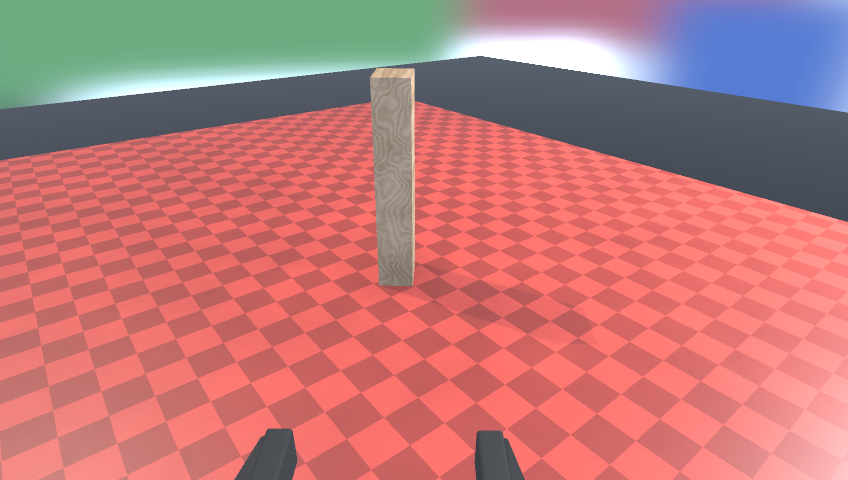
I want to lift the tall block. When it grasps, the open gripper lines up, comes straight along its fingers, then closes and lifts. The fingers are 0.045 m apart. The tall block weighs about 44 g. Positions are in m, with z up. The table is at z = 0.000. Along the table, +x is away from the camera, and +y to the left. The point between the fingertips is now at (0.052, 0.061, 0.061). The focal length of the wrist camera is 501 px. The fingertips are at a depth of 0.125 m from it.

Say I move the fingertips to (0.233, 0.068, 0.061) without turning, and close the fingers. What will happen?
It's held firmly, and lifts cleanly.
